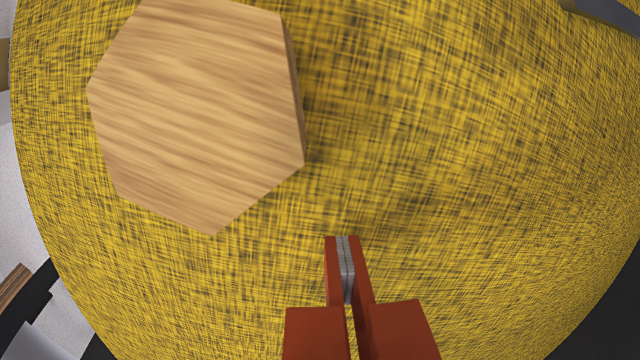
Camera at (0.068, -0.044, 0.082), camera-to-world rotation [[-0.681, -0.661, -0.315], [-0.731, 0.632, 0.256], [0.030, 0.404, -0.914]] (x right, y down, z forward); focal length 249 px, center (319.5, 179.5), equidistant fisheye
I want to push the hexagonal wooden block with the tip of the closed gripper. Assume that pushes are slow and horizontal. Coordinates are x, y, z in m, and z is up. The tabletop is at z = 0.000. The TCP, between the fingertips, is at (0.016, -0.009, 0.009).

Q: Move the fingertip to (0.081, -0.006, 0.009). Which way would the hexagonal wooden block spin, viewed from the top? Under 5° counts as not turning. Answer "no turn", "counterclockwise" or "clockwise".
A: clockwise
